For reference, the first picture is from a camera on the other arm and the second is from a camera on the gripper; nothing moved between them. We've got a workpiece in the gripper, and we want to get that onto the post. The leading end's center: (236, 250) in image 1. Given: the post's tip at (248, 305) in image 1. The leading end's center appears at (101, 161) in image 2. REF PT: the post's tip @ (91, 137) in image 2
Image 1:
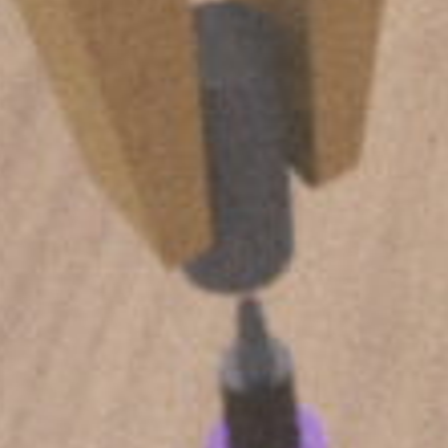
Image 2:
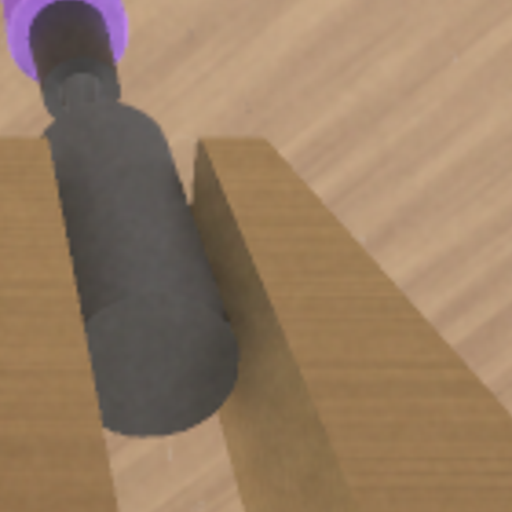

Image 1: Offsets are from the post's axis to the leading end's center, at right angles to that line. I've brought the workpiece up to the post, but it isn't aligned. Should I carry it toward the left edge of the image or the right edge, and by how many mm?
The right edge, 0.7 mm
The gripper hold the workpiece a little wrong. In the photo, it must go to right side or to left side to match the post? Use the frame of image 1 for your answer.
Right side
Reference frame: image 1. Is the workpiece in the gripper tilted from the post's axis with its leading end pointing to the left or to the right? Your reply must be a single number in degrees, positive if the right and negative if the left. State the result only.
0
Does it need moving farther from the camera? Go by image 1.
No.
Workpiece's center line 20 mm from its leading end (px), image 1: (224, 130)
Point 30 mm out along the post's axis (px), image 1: (229, 128)
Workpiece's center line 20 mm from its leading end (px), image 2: (128, 272)
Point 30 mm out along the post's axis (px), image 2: (128, 299)
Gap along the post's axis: 8.3 mm
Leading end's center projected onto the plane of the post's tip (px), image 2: (92, 123)
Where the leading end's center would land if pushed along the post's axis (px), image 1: (241, 297)
